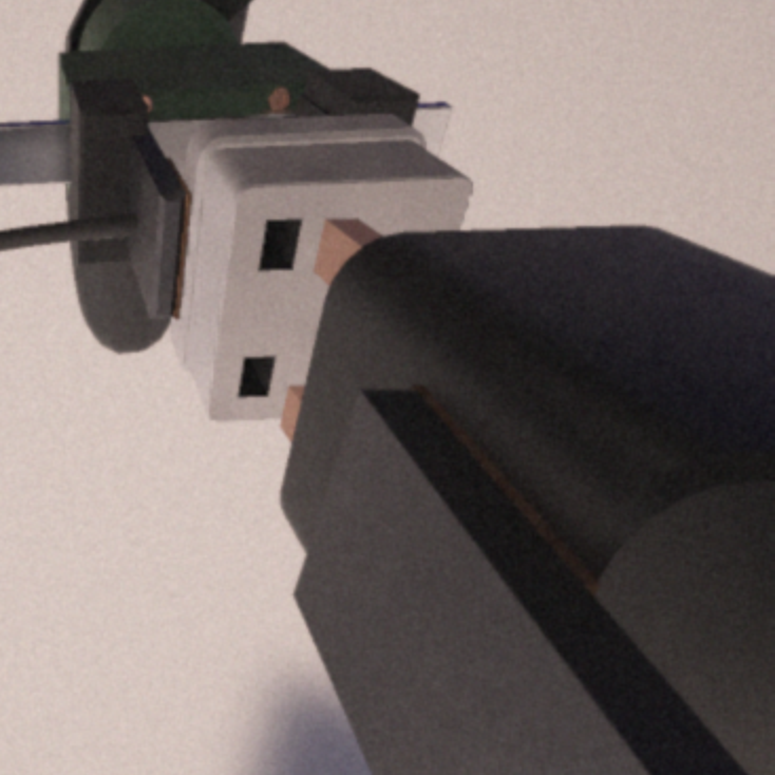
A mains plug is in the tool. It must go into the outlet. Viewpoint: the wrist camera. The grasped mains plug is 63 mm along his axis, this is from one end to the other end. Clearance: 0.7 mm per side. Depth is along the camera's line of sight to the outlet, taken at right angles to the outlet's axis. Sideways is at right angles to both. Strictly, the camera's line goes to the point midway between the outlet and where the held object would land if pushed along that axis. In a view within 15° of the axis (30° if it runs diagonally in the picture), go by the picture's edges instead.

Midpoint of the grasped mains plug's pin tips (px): (384, 326)
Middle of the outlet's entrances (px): (327, 312)
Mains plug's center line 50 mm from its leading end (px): (642, 562)
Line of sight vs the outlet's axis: 32°
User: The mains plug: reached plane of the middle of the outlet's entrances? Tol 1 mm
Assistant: No
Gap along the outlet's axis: 20.7 mm
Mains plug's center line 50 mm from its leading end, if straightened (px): (600, 586)
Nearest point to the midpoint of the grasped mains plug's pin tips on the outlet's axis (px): (373, 375)
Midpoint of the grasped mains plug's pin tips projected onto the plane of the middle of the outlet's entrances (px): (335, 267)
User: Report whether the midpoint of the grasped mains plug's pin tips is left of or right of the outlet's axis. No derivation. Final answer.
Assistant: Right
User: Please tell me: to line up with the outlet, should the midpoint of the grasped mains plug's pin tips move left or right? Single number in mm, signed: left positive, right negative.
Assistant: 4.6
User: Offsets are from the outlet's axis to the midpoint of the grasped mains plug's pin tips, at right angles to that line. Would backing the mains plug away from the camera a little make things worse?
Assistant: No
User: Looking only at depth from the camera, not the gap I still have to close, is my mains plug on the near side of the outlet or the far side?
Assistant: It's on the near side.
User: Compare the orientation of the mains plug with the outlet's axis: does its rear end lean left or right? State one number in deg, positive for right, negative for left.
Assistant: 4
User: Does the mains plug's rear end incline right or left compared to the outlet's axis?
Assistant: Right
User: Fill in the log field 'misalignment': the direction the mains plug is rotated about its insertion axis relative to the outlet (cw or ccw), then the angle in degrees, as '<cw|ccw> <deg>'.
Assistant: cw 2
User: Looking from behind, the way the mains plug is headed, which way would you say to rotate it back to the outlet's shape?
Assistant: Counterclockwise.
